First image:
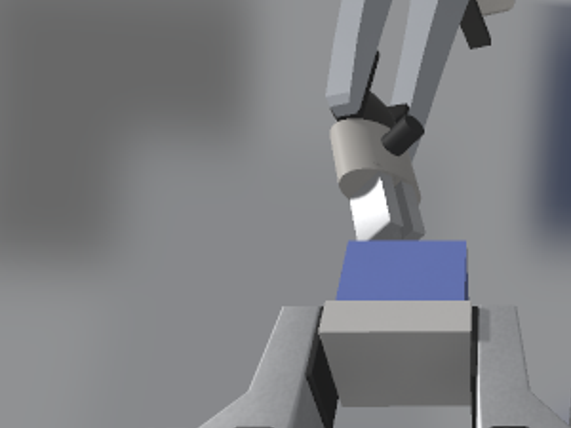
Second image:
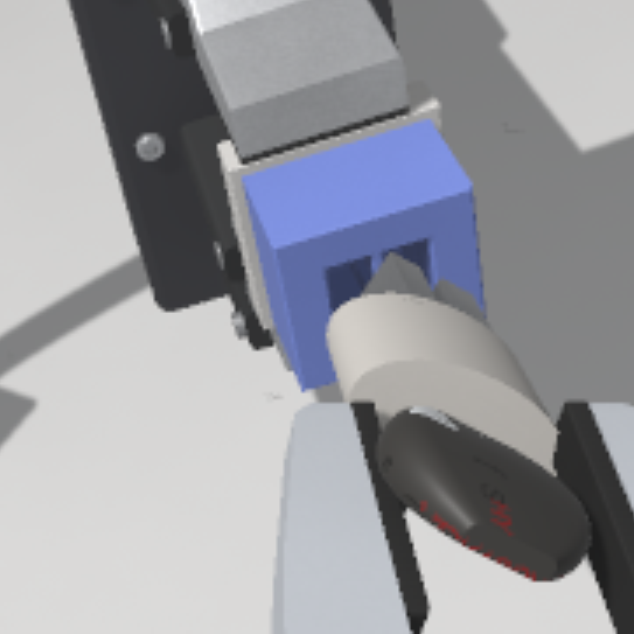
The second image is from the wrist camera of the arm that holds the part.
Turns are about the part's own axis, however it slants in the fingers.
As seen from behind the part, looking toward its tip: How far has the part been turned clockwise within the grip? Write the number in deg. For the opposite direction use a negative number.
+26
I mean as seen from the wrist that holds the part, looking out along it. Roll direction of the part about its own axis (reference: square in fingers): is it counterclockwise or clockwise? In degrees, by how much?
26 degrees clockwise
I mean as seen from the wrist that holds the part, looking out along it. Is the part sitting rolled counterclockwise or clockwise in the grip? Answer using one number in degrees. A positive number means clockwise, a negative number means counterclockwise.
+26
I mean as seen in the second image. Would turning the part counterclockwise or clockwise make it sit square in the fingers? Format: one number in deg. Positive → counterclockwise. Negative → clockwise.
+26
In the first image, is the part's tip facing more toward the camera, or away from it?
toward
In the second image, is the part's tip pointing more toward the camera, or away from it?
away
